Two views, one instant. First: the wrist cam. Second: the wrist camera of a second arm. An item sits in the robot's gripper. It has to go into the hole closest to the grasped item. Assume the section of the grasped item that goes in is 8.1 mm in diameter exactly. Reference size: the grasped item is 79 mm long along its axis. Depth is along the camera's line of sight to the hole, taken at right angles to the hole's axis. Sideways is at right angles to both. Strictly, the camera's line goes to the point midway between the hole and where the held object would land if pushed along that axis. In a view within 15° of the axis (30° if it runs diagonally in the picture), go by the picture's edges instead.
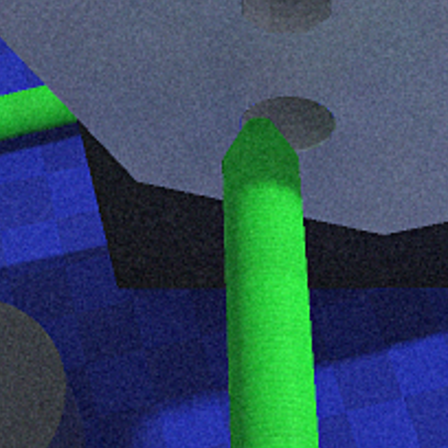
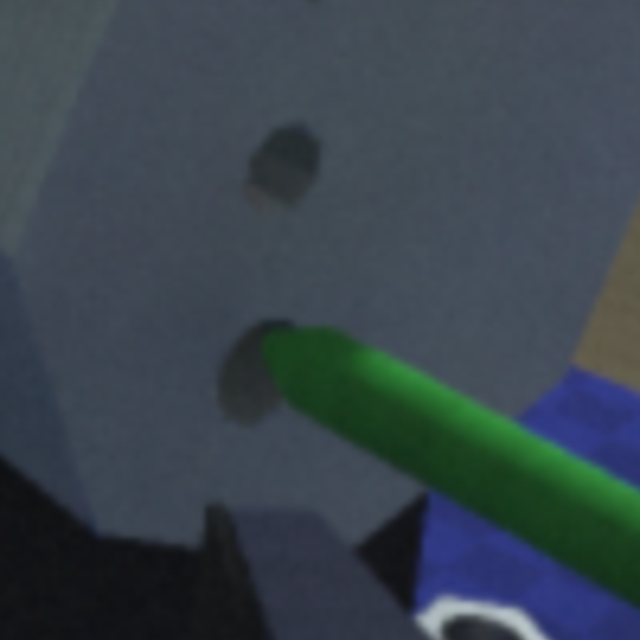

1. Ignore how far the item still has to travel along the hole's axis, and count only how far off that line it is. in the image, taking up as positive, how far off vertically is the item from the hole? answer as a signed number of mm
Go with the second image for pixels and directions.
+2.7 mm
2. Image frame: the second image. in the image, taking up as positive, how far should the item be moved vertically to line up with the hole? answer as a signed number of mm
-2.7 mm
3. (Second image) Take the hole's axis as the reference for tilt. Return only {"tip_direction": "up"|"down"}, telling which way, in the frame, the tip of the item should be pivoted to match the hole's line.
{"tip_direction": "up"}
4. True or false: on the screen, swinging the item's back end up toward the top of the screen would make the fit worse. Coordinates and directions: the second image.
True
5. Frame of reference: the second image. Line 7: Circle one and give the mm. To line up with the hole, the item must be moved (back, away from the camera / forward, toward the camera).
Back, away from the camera, 5.8 mm
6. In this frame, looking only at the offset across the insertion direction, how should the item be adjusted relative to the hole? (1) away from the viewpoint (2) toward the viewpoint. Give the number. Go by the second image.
1
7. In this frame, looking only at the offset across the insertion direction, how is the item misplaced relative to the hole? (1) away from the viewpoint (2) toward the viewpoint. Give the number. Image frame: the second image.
2
